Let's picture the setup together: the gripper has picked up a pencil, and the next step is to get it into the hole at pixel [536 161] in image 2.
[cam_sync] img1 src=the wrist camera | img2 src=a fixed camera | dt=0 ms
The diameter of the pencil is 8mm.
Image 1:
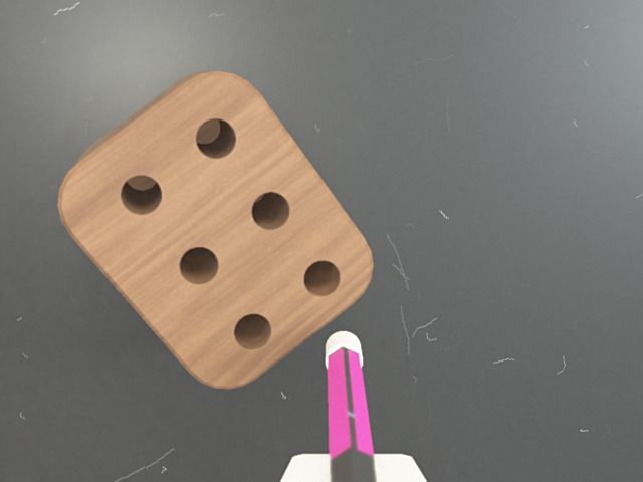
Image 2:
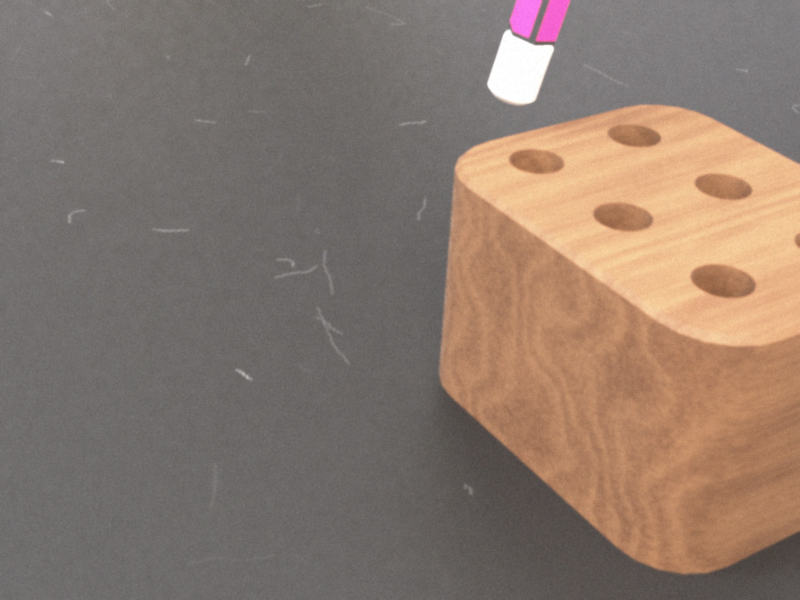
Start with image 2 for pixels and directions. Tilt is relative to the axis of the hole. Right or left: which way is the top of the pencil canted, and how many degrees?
Right, 12.6 degrees
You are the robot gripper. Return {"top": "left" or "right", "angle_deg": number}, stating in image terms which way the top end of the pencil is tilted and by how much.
{"top": "right", "angle_deg": 12.6}
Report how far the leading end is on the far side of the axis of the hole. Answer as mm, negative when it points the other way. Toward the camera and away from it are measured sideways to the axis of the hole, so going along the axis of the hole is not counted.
15.1
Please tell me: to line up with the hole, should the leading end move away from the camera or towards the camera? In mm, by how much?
Towards, 15.1 mm
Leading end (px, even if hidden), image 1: [342, 346]
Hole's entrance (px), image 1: [322, 278]
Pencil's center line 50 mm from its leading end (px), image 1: [350, 447]
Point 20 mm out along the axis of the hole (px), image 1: [343, 303]
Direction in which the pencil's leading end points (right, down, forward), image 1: [0.00, -0.20, 0.98]
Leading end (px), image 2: [510, 95]
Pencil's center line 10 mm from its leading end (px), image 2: [529, 39]
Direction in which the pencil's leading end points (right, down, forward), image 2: [-0.26, 0.80, 0.53]
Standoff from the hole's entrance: 3.8 mm
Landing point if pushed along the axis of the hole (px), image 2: [507, 117]
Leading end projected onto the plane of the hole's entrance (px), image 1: [338, 341]
